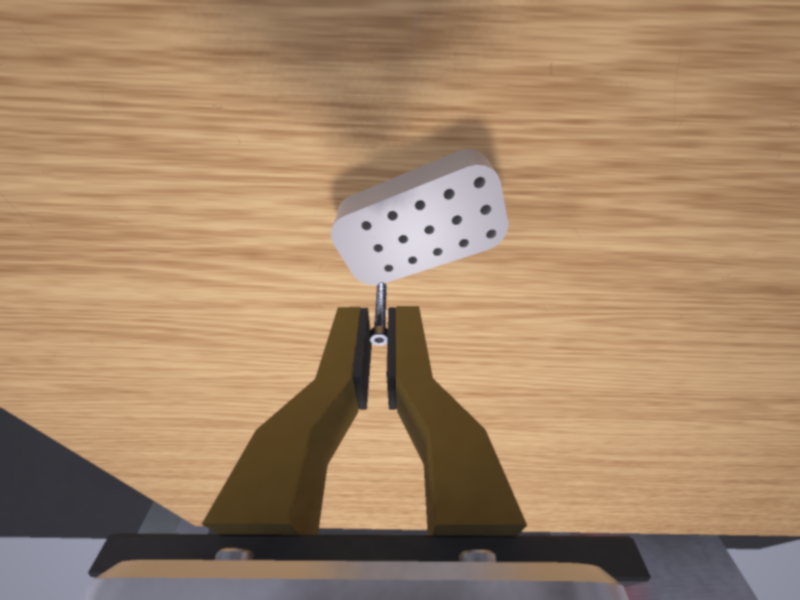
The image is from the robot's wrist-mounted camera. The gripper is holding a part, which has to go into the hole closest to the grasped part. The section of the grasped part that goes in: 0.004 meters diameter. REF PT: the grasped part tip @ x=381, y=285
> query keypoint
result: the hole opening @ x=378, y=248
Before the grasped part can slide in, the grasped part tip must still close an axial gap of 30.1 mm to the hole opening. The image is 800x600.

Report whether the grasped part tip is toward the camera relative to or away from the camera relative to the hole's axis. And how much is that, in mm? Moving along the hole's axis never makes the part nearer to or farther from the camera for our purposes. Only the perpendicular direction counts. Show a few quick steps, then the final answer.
Leading end at x=381, y=285, hole at x=378, y=248
Gap along the axis ≈ 30.1 mm
Pushed straight in, it lands at x=384, y=242
Its miss has a component of 5.8 px toward the camera
Scale that way ≈ 1.91 px/mm
Offset = 5.8 / 1.91 = 3.0 mm
So: Toward, 3.0 mm
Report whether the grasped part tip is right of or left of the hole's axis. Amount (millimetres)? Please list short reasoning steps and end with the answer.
Leading end at x=381, y=285, hole at x=378, y=248
Gap along the axis ≈ 30.1 mm
Pushed straight in, it lands at x=384, y=242
Its miss has a component of 5.8 px right
Scale that way ≈ 2.23 px/mm
Offset = 5.8 / 2.23 = 2.6 mm
So: Right, 2.6 mm
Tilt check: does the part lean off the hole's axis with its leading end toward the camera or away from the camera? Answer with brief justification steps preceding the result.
Leading end at x=381, y=285
20 mm back along its center line: x=379, y=326
If it were straight, that would be at x=379, y=324
The difference has a component of 1.7 px away from the camera
At about 2.1 px/mm, that's 1.7 / 2.1 = 0.8 mm
Its rear end leans asin(0.8 / 20) = 2° that way, so its leading end points toward the camera
So: Toward
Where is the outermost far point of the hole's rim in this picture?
x=377, y=252
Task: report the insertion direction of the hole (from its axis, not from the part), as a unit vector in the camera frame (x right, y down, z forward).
[0.01, -0.67, 0.74]
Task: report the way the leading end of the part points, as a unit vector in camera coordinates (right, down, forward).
[0.01, -0.70, 0.72]
